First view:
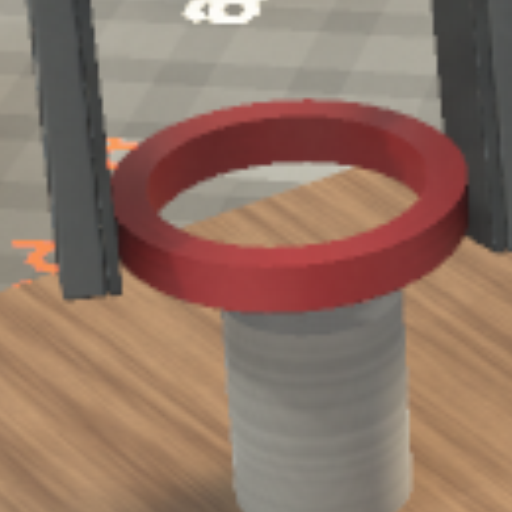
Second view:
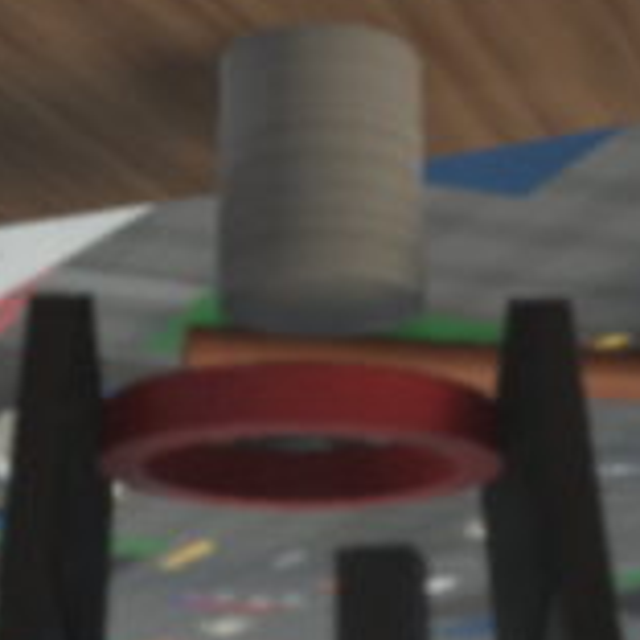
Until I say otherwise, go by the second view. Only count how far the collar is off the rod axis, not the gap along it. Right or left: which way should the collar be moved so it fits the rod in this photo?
right

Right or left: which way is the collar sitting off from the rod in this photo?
left

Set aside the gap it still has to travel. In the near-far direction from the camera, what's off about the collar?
It's too far from the camera.

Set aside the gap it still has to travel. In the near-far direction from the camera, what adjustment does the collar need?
Move it nearer the camera.

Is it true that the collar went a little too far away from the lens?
Yes
